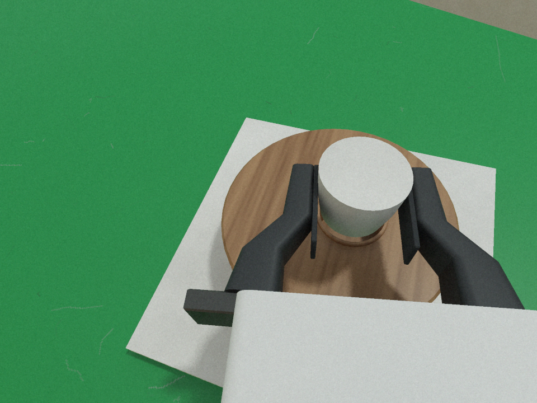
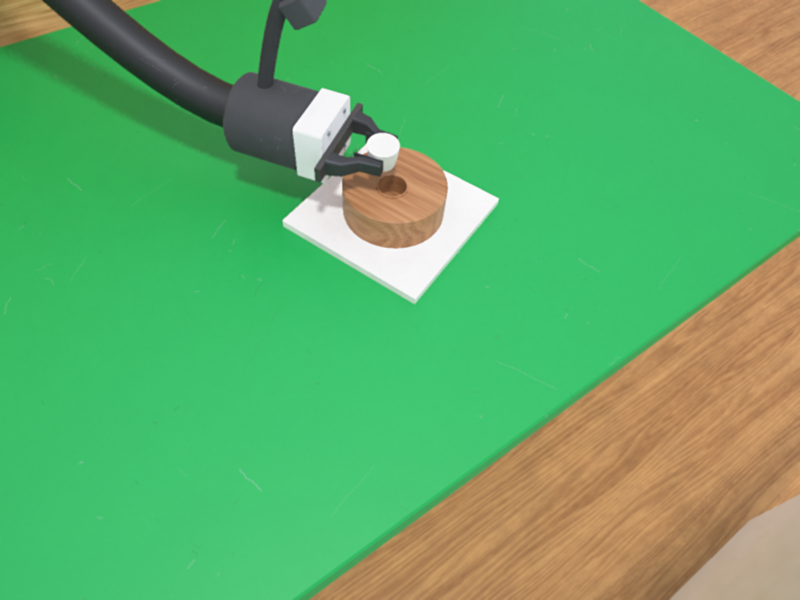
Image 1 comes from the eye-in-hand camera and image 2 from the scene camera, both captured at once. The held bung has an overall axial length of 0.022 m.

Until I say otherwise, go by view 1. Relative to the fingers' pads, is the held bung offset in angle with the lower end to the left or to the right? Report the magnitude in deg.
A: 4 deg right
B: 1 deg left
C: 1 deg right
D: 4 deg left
D
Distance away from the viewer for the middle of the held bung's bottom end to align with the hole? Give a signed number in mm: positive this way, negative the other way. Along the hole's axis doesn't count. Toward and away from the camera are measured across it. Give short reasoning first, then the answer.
View 1: lower end at (352, 208), hole at (352, 212)
View 2: lower end at (382, 162), hole at (392, 185)
Let g be the gap along the axis, d the offset away from view 1's camera, and s the offset to the right in view 1
s ≈ -0.4 mm
In view 1 it looks 1.3 mm out along the axis: 0.53 g + 0.85 d = 1.3
In view 2 it looks 20.4 mm out along the axis: 0.71 g - 0.36 d - 0.6 s = 20.4
Solving: g = 22.2 mm, d = -12.3 mm
Answer: 12.3
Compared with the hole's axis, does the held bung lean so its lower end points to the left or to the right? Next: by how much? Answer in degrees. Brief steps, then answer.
Lower end at (352, 208)
20 mm back along its center line: (364, 174)
If it were straight, that would be at (359, 175)
The difference has a component of 3.9 px to the right
At about 3.27 px/mm, that's 3.9 / 3.27 = 1.2 mm
Its back end leans asin(1.2 / 20) = 3° that way, so its lower end points to the left
Answer: left, 3 deg
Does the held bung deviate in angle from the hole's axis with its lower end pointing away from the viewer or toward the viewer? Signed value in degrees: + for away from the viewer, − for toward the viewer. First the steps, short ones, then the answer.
Lower end at (352, 208)
20 mm back along its center line: (364, 174)
If it were straight, that would be at (359, 175)
The difference has a component of 1.8 px away from the viewer
At about 2.54 px/mm, that's 1.8 / 2.54 = 0.7 mm
Its back end leans asin(0.7 / 20) = 2° that way, so its lower end points toward the viewer
Answer: -2
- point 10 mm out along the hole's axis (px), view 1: (355, 199)
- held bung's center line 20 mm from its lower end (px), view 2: (383, 146)
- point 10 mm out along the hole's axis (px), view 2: (392, 177)
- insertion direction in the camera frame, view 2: [-0.06, 0.57, 0.82]
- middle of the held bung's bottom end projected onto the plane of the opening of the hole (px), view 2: (381, 179)
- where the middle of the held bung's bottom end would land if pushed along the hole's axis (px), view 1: (345, 236)
